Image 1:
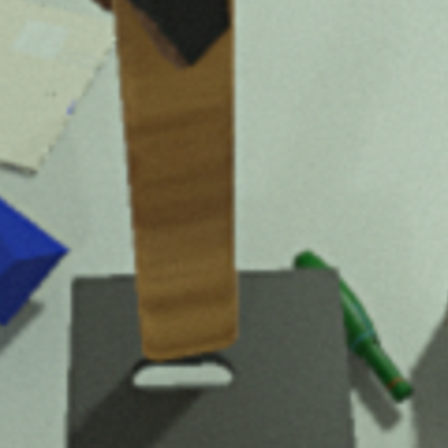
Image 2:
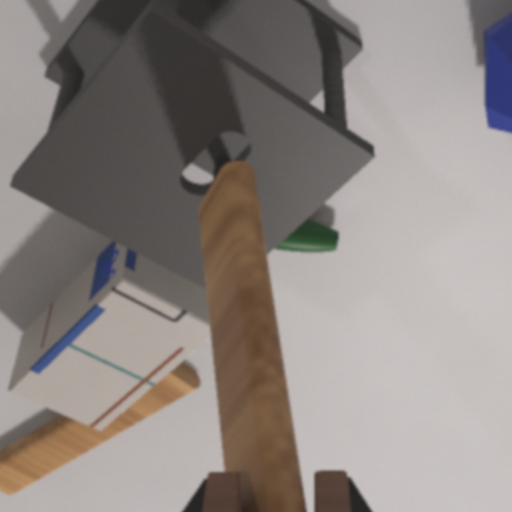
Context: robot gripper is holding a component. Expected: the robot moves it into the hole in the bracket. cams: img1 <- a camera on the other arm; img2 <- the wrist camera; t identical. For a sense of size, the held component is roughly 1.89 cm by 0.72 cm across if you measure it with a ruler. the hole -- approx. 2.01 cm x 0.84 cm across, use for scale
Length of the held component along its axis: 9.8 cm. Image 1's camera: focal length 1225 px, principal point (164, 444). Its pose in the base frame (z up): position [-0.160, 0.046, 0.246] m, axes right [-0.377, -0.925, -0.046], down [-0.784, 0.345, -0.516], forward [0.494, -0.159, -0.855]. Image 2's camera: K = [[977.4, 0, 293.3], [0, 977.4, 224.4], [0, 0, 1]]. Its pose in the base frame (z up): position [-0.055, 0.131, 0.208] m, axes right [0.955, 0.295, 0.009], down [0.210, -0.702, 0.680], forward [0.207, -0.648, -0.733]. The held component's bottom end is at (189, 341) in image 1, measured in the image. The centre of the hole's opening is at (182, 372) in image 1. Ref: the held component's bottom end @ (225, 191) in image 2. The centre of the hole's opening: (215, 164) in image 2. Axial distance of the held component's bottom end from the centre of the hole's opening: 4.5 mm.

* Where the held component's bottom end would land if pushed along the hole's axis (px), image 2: (226, 178)
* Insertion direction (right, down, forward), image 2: [-0.01, -0.68, 0.73]
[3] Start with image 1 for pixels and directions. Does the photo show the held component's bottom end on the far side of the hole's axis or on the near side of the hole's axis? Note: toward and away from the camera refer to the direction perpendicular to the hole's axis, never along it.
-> Far side
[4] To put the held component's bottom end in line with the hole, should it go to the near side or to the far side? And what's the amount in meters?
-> Near side, 0.0041 m
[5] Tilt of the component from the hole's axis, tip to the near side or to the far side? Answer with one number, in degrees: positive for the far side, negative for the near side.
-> -9
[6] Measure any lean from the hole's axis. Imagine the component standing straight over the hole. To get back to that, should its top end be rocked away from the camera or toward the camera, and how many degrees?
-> Toward the camera, 9 degrees.
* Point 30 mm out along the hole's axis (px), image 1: (176, 276)
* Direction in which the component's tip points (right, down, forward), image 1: [0.05, 0.65, 0.76]
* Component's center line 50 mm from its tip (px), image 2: (251, 392)
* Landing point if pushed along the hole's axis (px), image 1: (189, 354)
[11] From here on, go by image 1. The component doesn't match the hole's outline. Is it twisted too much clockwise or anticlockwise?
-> anticlockwise
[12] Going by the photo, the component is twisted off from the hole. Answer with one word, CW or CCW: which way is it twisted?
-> CCW
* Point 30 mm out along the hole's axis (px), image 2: (207, 264)
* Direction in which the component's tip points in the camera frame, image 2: [-0.14, -0.74, 0.65]
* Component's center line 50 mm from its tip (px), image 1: (179, 128)
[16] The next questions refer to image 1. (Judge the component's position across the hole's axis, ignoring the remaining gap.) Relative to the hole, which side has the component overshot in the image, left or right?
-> Right
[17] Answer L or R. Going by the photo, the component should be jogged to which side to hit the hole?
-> L
